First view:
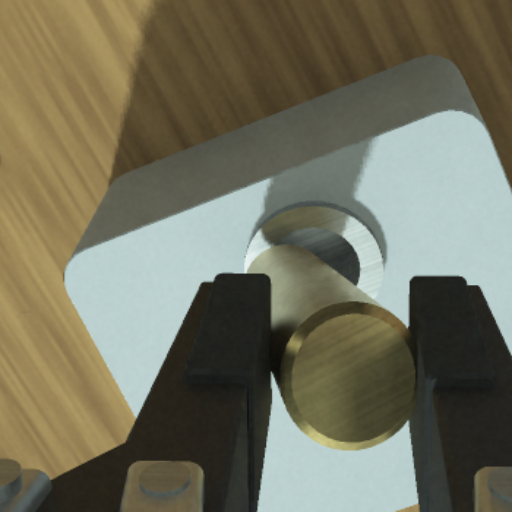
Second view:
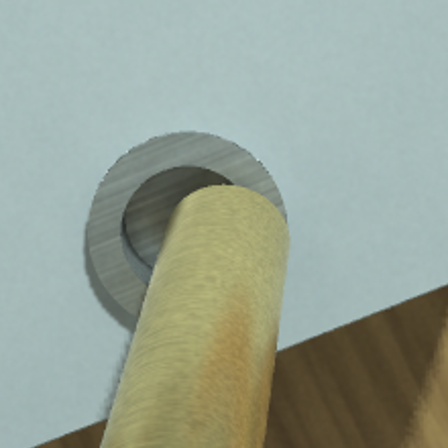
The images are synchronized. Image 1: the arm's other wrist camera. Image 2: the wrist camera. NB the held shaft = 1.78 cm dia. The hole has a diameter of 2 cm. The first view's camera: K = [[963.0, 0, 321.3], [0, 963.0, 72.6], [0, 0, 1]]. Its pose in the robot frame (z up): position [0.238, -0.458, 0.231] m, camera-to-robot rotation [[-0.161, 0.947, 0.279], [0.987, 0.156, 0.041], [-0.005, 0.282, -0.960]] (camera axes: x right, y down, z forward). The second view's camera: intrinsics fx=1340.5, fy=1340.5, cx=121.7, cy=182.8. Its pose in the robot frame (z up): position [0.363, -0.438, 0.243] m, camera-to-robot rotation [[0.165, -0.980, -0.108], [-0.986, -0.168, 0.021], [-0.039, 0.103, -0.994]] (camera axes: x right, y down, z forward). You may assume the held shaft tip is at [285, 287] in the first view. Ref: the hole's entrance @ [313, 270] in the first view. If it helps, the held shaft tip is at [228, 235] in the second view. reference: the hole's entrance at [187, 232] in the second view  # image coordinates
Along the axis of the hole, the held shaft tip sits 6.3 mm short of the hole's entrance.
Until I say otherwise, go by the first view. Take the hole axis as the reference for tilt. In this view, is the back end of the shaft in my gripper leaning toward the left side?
No
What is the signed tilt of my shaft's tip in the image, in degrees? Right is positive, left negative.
-7°
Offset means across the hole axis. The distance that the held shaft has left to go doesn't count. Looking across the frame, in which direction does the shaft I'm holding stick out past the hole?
To the left.
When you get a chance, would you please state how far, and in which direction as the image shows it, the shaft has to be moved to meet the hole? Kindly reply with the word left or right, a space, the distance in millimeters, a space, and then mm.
right 5.8 mm
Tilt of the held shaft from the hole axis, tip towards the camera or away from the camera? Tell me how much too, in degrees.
22° away
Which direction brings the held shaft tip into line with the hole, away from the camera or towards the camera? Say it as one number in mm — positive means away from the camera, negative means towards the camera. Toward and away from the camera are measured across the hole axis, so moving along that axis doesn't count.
-0.9
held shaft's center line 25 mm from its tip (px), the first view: [298, 304]
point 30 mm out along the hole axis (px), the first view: [311, 347]
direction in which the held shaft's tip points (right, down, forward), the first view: [-0.13, 0.09, 0.99]
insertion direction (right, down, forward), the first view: [0.00, -0.28, 0.96]
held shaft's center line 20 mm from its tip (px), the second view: [212, 310]
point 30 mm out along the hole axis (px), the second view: [190, 265]
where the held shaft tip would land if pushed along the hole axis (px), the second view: [226, 229]
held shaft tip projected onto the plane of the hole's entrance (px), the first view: [286, 272]
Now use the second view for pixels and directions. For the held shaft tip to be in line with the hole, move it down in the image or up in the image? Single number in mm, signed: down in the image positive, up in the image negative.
0.5
